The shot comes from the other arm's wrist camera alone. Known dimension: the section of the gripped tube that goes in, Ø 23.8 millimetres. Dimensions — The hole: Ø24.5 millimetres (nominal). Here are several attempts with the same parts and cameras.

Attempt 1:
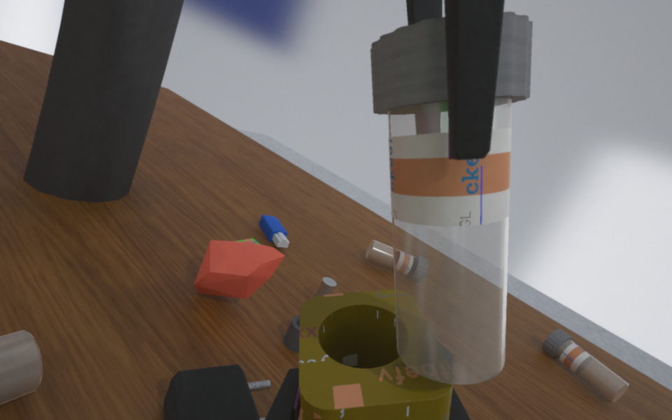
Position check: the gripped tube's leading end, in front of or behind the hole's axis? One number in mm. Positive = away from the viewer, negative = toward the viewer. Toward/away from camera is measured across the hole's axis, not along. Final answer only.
-7.9

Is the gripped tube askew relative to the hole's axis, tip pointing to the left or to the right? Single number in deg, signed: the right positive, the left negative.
+4.3

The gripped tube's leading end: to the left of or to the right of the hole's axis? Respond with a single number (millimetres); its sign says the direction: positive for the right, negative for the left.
+21.4

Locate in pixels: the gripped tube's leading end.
(448, 353)

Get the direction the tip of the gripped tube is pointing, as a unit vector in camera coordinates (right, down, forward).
[0.07, 0.98, 0.19]

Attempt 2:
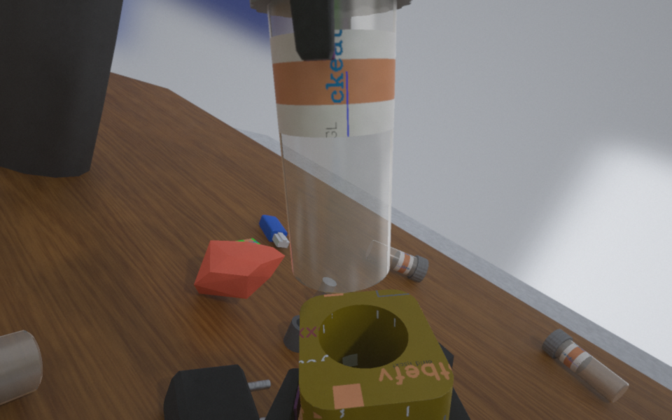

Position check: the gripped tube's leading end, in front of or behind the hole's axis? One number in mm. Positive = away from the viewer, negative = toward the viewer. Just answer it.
-1.7

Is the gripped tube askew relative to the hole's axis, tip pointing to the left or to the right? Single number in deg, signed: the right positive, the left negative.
0.0

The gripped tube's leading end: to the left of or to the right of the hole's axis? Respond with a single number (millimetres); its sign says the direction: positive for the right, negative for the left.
-5.4

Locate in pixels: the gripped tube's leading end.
(340, 267)

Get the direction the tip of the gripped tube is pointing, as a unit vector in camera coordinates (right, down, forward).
[0.04, 0.93, 0.37]

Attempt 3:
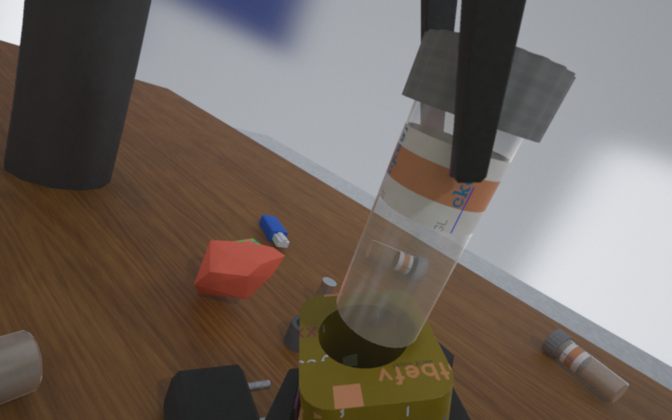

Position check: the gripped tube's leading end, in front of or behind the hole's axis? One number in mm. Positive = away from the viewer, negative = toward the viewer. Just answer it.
+2.5

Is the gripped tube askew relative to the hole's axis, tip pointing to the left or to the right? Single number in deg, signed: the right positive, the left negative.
-19.7

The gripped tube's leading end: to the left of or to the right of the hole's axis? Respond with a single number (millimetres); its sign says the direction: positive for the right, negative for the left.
+3.7

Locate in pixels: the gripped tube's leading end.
(376, 315)

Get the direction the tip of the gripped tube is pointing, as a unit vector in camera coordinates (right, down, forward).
[-0.30, 0.88, 0.38]

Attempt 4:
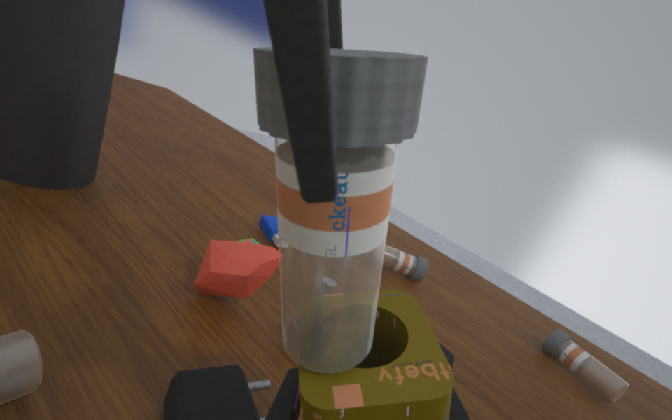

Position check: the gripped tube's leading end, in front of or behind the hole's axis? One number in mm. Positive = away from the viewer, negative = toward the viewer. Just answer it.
-2.7

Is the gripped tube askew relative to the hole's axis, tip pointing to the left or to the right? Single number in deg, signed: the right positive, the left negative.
-4.6

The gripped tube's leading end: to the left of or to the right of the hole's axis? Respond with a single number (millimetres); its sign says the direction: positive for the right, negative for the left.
-9.6

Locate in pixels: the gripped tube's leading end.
(327, 336)

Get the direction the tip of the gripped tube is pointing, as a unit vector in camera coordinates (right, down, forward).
[-0.04, 0.89, 0.46]

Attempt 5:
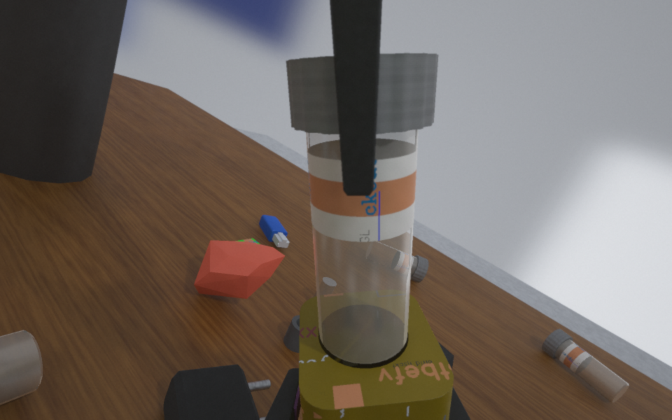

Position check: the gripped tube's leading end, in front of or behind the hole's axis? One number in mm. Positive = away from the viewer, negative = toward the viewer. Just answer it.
0.0

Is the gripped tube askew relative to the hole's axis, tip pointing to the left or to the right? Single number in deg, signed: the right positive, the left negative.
0.0

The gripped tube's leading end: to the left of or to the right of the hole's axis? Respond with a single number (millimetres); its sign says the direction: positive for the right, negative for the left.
0.0

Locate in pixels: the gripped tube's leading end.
(362, 332)

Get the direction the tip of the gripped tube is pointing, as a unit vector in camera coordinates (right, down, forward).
[0.04, 0.93, 0.37]

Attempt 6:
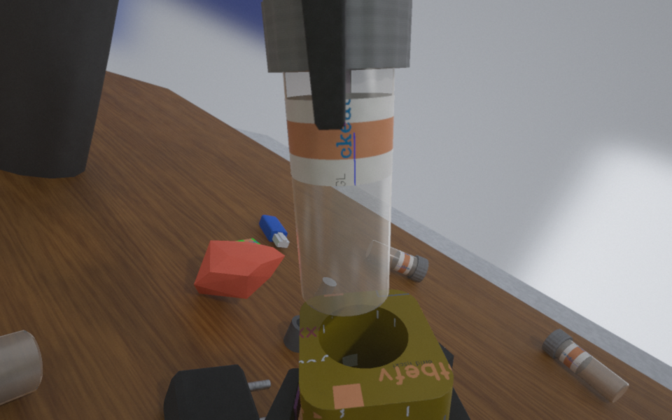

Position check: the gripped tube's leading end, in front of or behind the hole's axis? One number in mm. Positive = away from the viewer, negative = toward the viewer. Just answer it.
+4.2

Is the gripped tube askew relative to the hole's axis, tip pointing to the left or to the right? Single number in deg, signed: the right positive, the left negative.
0.0

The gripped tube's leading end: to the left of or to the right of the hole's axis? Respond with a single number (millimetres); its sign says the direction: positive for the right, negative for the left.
-4.7

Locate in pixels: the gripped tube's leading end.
(345, 290)

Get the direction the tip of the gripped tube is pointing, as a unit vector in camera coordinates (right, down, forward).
[0.04, 0.93, 0.37]

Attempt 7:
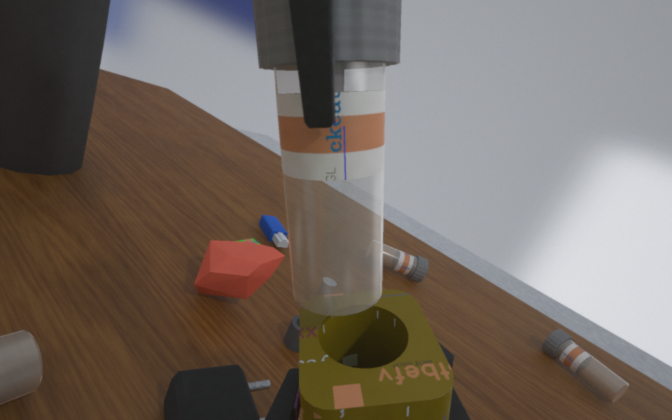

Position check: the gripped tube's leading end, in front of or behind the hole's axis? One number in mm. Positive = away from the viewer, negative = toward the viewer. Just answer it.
+2.7

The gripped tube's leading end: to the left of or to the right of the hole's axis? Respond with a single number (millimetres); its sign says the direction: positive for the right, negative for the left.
-6.6

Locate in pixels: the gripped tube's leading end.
(337, 291)

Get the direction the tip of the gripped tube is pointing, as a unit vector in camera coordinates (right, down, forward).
[0.03, 0.94, 0.33]

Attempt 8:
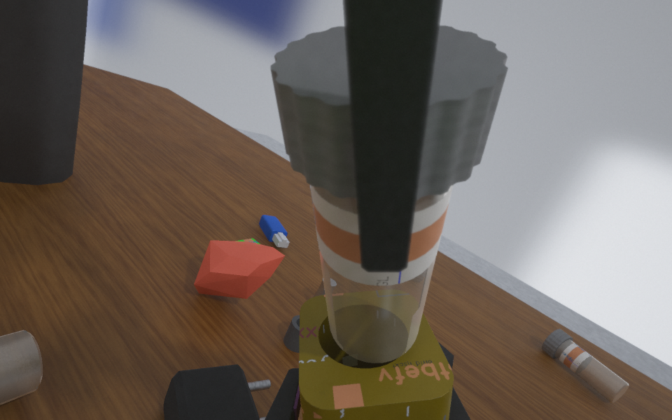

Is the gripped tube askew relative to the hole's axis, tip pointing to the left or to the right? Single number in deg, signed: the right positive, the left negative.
-0.7

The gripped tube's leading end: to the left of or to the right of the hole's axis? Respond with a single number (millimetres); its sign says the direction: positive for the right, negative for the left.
+2.8

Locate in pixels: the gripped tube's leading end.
(373, 319)

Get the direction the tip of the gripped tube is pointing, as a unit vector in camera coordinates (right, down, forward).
[0.05, 0.72, 0.69]
